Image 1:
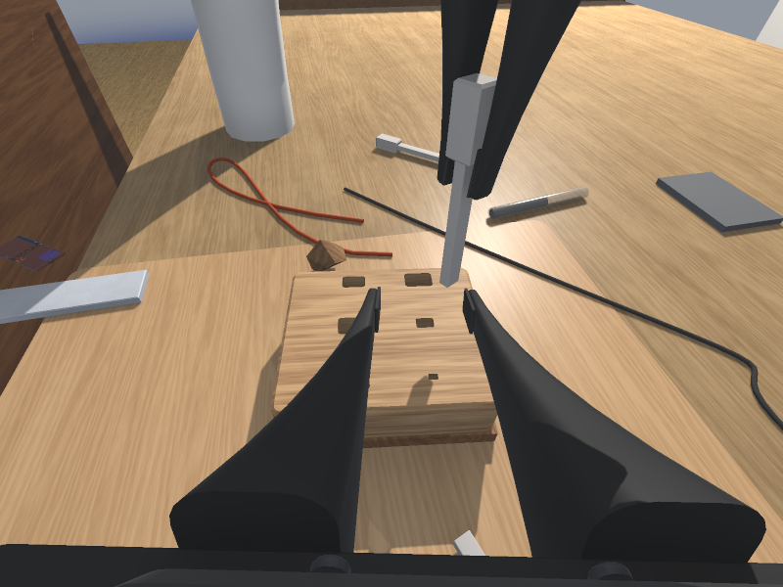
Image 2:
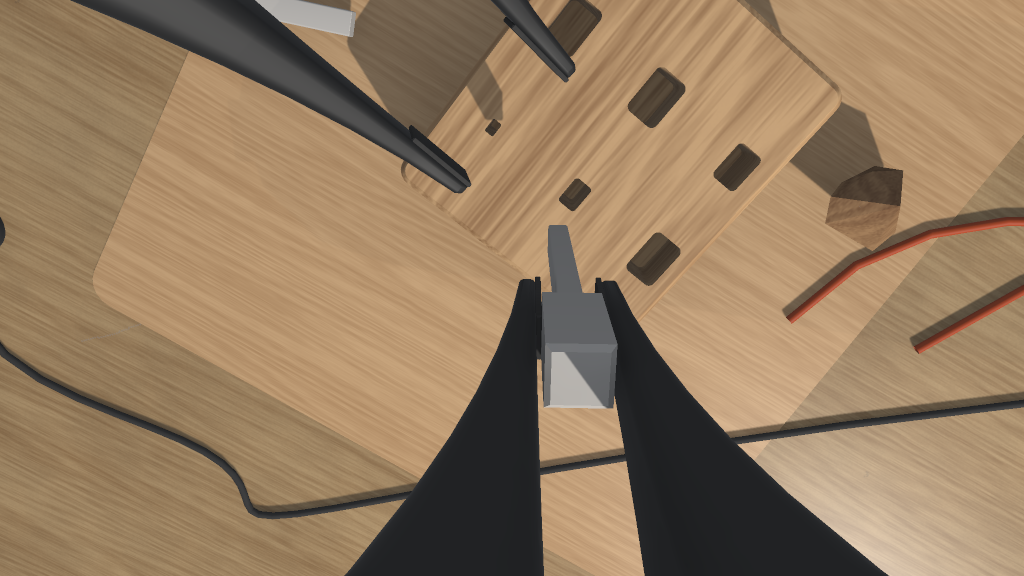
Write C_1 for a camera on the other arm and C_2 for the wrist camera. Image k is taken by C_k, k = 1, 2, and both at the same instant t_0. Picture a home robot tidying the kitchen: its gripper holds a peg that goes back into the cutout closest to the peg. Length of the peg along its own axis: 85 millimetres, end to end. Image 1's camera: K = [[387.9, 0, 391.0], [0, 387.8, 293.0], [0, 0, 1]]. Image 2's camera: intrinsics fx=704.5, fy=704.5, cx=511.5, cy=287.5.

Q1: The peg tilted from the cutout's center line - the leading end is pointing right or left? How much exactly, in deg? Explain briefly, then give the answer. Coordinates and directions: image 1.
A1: Leading end at (448, 281)
50 mm back along its center line: (463, 181)
If it were straight, that would be at (465, 184)
The difference has a component of 1.4 px left
At about 2.71 px/mm, that's 1.4 / 2.71 = 0.5 mm
Its back end leans asin(0.5 / 50) = 1° that way, so its leading end points right
So: Right, 1°
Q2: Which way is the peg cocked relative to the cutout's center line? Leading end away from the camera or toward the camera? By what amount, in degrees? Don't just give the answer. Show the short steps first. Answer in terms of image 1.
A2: Leading end at (448, 281)
50 mm back along its center line: (463, 181)
If it were straight, that would be at (465, 184)
The difference has a component of 3.4 px away from the camera
At about 1.37 px/mm, that's 3.4 / 1.37 = 2.5 mm
Its back end leans asin(2.5 / 50) = 3° that way, so its leading end points toward the camera
So: Toward, 3°
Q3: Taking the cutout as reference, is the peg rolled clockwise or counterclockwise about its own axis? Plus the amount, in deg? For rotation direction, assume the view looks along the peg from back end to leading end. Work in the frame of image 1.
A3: Counterclockwise, 38°
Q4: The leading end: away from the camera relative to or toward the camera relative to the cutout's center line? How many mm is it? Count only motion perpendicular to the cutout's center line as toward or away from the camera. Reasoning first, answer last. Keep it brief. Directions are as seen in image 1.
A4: Leading end at (448, 281), cutout at (424, 322)
Gap along the axis ≈ 28.6 mm
Pushed straight in, it lands at (442, 321)
Its miss has a component of 3.9 px away from the camera
Scale that way ≈ 1.48 px/mm
Offset = 3.9 / 1.48 = 2.6 mm
So: Away, 2.6 mm
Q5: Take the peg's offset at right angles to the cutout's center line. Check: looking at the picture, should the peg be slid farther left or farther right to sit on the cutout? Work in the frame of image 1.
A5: Farther left
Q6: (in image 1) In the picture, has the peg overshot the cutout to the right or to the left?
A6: It has overshot to the right.
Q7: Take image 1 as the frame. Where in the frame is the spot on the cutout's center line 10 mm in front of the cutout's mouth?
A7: (426, 309)
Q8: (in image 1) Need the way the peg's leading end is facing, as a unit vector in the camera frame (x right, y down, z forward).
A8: [-0.01, 0.73, 0.68]
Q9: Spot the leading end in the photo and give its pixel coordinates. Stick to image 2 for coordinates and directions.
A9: (557, 239)
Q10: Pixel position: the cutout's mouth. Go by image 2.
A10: (574, 194)
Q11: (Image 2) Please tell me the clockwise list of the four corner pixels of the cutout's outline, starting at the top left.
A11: (576, 176), (592, 189), (573, 212), (557, 199)
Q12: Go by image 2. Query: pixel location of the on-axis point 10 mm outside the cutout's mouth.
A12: (575, 200)
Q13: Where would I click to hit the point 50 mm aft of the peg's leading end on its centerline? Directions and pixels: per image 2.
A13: (567, 302)
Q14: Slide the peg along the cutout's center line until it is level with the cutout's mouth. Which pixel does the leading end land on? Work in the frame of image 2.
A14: (557, 218)
